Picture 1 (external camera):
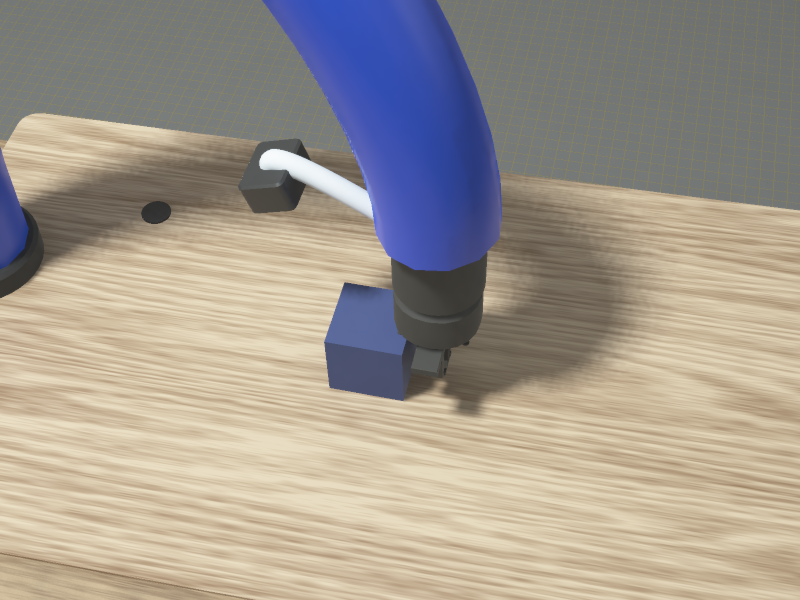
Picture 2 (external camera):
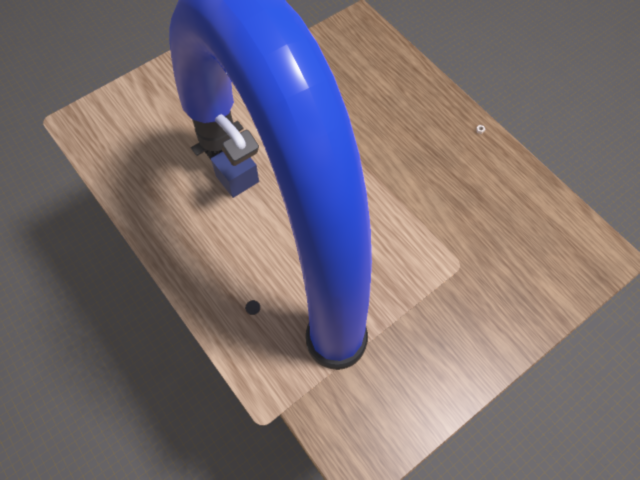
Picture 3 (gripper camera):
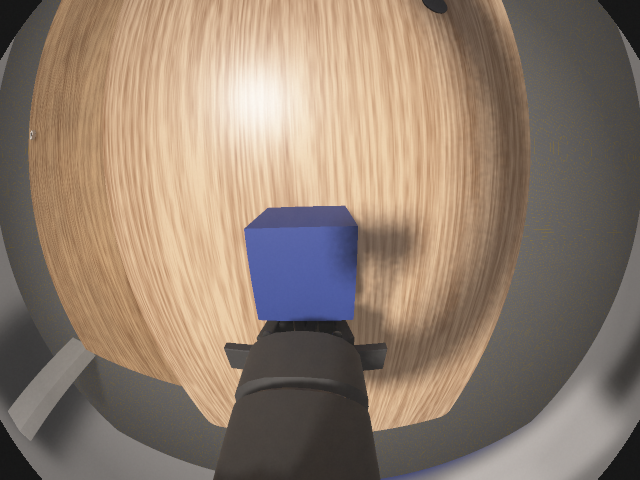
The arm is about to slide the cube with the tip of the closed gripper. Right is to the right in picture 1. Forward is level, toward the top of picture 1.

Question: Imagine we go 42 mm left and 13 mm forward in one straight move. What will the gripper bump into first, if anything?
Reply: The cube
